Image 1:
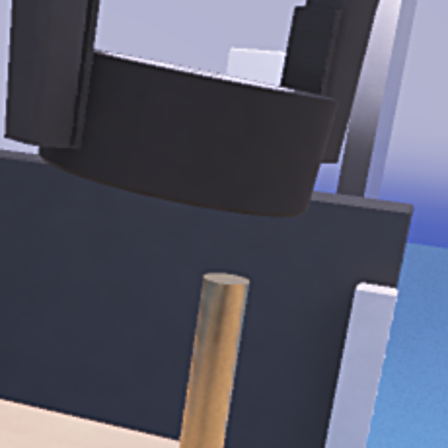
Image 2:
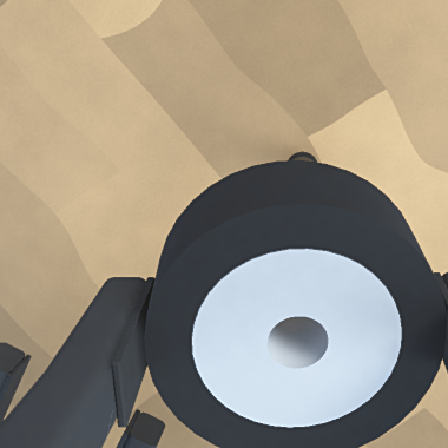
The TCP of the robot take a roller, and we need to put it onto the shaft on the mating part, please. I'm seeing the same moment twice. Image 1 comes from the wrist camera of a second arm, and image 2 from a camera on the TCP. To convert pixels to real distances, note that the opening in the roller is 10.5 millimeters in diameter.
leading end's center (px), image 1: (169, 182)
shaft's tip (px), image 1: (226, 279)
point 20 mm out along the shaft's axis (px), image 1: (243, 165)
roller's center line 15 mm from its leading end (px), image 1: (189, 102)
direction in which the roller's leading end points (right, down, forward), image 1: [-0.19, 0.93, 0.33]
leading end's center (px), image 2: (290, 281)
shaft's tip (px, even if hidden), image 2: (290, 336)
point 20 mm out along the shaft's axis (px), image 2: (286, 390)
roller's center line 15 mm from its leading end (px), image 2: (295, 324)
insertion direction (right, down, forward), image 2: [0.03, -0.30, 0.95]
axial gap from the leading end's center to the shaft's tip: 14 mm
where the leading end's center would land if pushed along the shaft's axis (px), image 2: (292, 252)
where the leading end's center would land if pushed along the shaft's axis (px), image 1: (160, 252)

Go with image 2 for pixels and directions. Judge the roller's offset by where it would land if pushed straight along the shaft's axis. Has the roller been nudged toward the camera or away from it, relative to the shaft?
Toward it

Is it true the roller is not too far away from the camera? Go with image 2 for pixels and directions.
Yes

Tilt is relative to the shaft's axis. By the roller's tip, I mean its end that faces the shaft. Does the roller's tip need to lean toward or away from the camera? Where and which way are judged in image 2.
It needs to lean away from the camera.

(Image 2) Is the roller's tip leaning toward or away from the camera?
It's leaning toward the camera.

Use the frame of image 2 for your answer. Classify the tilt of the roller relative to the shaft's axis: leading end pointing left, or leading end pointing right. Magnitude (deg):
6 degrees left

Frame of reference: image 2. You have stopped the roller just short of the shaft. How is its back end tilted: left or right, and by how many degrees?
Right, 6°

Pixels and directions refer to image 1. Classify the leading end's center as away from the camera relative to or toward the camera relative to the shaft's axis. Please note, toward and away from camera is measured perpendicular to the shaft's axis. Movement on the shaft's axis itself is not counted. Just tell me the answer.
away

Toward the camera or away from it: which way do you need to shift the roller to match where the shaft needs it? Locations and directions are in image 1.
Toward
